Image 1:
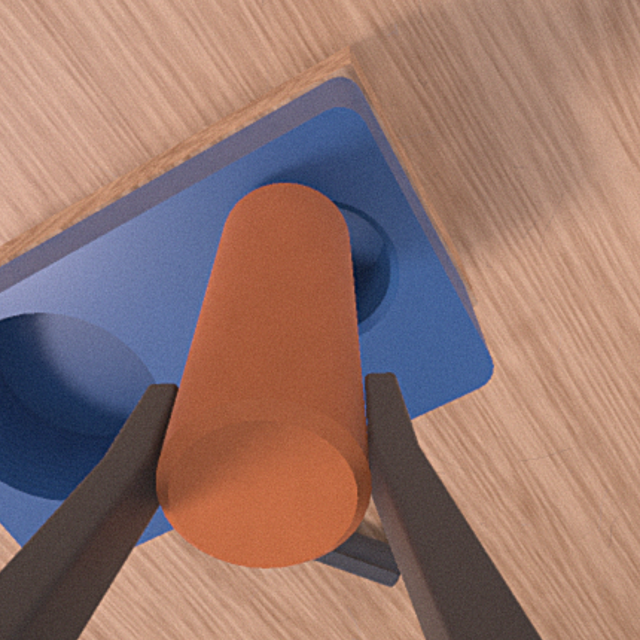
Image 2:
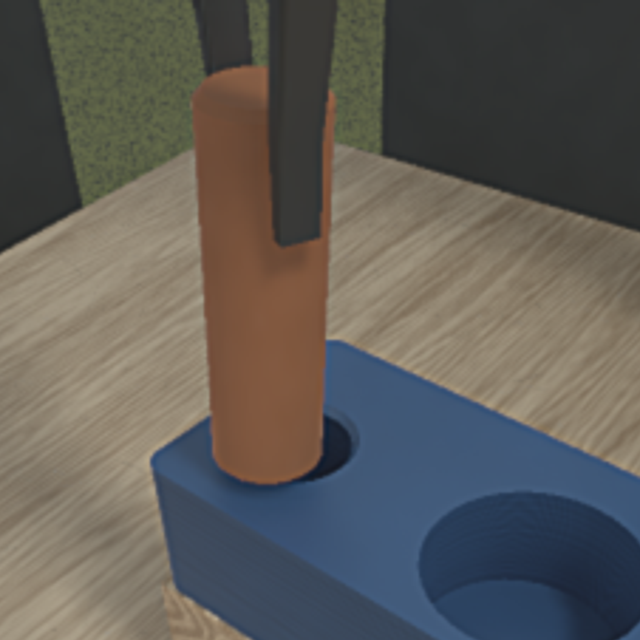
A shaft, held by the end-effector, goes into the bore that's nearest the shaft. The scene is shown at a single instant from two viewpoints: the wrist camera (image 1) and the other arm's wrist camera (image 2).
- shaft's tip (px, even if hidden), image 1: [286, 240]
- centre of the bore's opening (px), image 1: [321, 275]
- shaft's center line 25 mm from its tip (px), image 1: [282, 288]
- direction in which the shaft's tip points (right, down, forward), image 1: [-0.01, -0.45, 0.89]
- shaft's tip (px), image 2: [267, 455]
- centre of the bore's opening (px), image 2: [292, 439]
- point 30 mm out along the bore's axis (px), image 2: [288, 343]
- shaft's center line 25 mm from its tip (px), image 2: [266, 372]
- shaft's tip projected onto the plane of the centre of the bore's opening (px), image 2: [268, 465]
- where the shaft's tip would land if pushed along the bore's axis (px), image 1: [287, 235]
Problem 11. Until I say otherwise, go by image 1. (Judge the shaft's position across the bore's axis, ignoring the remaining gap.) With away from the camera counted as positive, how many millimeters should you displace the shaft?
9 mm
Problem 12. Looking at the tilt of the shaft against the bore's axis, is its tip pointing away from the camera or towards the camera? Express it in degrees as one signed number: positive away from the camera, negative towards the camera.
-3
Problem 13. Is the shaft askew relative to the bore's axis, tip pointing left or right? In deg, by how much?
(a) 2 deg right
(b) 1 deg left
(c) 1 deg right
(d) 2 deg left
d
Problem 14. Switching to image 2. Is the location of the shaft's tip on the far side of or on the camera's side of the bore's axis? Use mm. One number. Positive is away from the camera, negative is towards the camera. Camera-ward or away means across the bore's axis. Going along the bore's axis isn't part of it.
-11
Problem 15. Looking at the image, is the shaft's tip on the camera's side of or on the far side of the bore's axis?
camera's side
